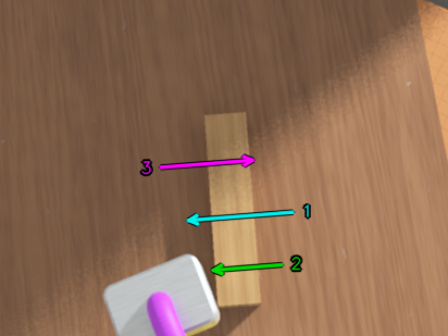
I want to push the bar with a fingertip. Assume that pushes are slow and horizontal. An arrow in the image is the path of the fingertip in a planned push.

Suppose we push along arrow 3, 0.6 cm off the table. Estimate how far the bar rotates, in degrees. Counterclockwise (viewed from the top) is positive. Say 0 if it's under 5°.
-35
